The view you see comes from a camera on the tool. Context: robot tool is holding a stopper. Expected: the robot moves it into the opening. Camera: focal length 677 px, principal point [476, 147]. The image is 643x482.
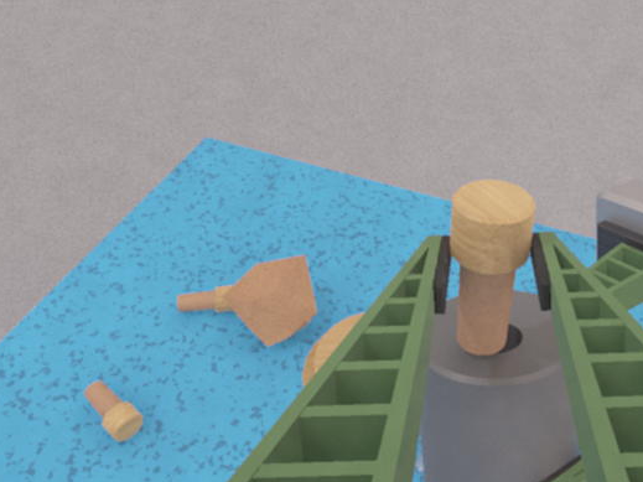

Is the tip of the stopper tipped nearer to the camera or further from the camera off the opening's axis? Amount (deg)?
9 degrees further
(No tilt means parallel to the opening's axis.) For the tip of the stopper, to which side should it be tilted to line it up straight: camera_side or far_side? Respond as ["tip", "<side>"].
["tip", "camera_side"]
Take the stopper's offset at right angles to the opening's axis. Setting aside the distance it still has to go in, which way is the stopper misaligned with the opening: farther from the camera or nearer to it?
Nearer
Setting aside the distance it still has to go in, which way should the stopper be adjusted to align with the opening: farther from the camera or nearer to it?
Farther
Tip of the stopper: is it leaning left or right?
Left.
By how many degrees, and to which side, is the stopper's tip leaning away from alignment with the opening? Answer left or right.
6 degrees, left
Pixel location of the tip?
[481, 337]
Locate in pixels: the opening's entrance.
[494, 337]
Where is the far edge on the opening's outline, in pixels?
[494, 321]
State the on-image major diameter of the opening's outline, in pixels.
56
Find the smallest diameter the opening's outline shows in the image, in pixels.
32
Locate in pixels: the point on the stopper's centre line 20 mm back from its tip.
[487, 274]
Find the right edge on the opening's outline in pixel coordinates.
[522, 335]
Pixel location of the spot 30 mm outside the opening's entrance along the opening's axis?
[491, 232]
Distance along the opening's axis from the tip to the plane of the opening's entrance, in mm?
2.5 mm
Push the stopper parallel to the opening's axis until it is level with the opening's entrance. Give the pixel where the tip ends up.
[481, 346]
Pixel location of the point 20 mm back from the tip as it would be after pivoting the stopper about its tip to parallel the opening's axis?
[478, 267]
